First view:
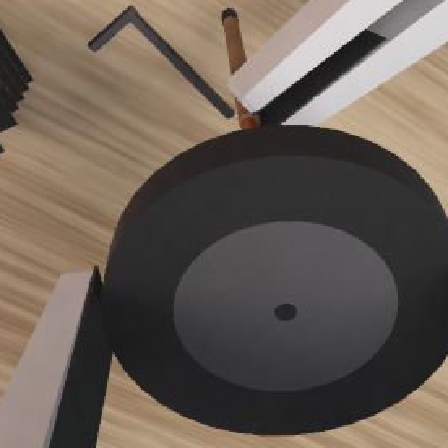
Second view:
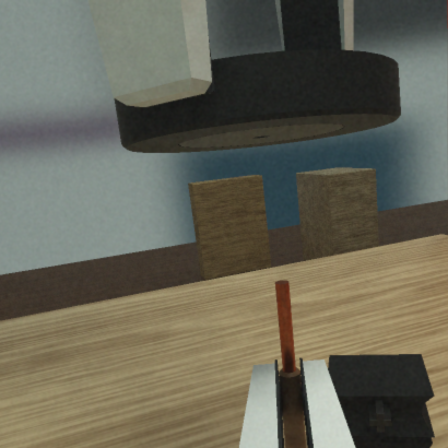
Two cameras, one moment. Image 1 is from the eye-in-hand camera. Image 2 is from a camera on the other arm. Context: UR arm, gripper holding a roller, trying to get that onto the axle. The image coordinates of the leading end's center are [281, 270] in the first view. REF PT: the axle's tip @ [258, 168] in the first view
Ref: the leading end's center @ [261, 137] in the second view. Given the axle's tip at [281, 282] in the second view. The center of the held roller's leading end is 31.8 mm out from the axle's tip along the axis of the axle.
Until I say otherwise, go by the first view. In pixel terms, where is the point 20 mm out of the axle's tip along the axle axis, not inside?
[268, 223]

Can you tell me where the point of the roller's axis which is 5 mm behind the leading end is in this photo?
[283, 292]

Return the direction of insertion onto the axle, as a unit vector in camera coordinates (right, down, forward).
[-0.07, -0.40, 0.91]

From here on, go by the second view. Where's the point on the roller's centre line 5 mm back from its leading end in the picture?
[258, 112]

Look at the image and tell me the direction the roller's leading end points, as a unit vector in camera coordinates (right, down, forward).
[0.11, 0.98, 0.17]

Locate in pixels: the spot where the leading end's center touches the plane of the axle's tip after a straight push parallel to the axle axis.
[274, 282]

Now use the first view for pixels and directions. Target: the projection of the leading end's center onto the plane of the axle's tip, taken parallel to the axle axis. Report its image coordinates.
[262, 174]

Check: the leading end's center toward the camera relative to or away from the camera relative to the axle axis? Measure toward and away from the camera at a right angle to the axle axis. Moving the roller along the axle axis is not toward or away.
Away

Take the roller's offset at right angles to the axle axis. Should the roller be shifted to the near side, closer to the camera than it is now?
Yes

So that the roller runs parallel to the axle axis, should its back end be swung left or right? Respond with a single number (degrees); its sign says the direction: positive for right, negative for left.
3

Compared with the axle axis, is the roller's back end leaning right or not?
No

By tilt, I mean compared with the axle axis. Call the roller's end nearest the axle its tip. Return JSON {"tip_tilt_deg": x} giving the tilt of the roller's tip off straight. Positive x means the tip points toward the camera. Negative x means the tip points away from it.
{"tip_tilt_deg": 3}
